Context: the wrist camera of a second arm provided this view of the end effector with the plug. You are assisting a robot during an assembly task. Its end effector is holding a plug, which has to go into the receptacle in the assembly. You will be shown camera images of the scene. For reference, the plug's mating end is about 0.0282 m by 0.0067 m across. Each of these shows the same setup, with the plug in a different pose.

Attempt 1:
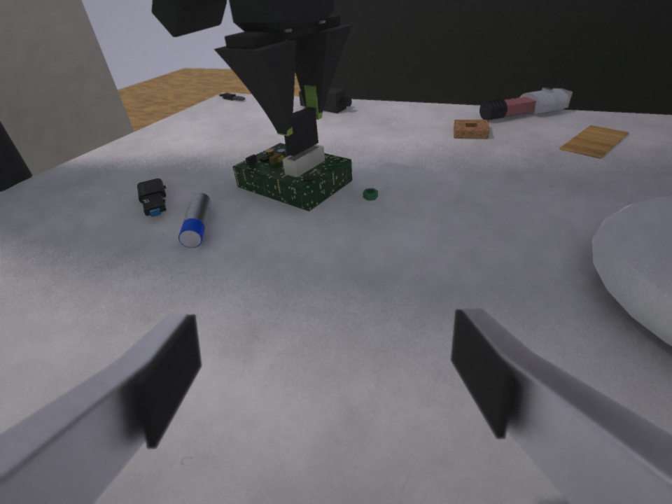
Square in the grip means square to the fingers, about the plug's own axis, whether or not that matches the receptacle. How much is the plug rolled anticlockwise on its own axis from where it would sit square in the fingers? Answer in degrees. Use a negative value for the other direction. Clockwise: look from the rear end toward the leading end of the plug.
-3
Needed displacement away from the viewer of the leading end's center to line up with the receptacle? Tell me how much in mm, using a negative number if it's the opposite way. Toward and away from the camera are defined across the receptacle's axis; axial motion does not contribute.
0.0
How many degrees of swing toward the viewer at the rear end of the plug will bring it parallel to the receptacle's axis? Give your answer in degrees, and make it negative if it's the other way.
0
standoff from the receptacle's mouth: 3.0 mm

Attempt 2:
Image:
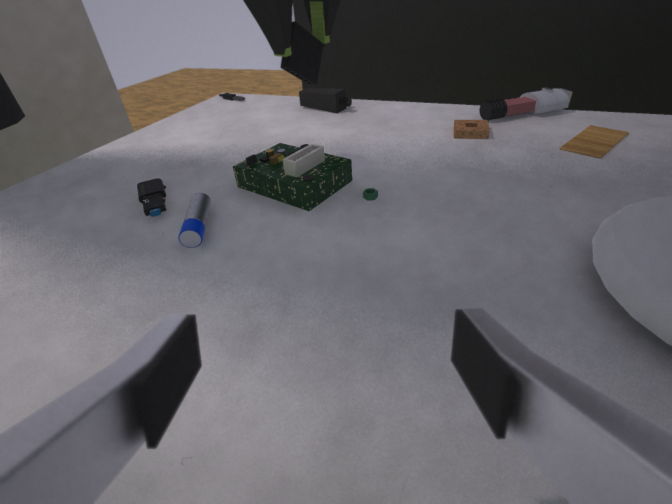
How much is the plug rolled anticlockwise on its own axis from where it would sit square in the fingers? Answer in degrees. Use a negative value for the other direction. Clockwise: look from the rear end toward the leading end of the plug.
2
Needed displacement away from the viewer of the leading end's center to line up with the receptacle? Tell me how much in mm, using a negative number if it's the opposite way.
10.4
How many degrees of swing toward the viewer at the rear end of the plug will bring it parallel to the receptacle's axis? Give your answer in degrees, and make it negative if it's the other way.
29
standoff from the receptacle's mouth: 54.1 mm

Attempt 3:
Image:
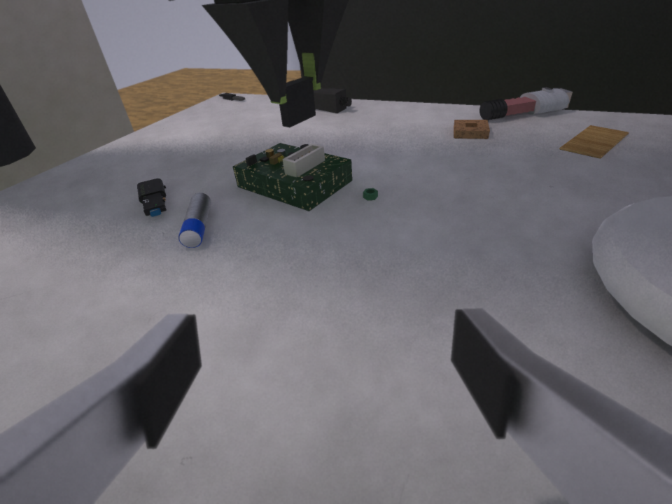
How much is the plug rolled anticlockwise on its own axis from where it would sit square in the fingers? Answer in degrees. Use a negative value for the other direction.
0
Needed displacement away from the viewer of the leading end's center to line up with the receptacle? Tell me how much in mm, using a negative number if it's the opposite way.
0.0
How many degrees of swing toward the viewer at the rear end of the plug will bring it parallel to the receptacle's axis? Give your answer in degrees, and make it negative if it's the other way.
0
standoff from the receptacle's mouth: 23.4 mm

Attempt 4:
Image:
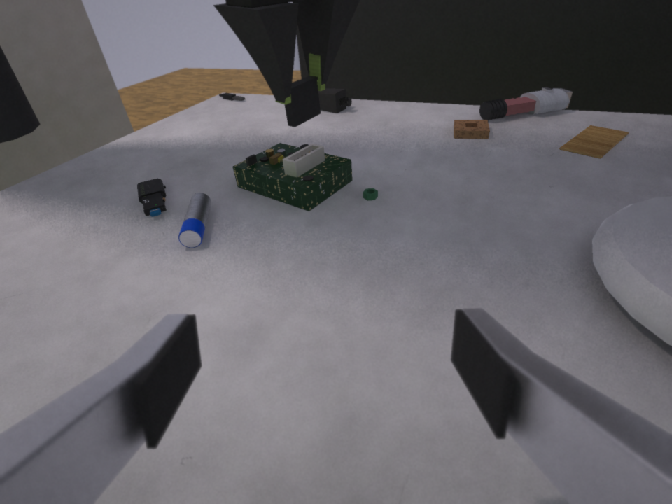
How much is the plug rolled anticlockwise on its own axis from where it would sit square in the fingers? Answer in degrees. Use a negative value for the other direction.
0
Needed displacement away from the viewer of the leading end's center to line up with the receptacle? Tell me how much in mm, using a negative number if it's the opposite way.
-7.5
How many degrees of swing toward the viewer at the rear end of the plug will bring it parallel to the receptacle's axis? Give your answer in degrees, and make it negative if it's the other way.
-3
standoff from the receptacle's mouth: 21.6 mm

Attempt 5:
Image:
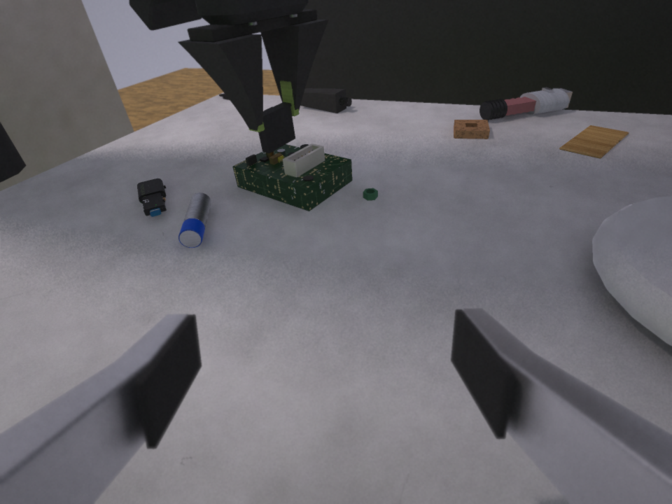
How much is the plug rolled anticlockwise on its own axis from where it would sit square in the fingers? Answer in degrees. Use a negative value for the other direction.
0
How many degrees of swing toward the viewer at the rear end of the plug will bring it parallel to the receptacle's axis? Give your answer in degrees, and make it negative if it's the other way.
-2
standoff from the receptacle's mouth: 7.8 mm
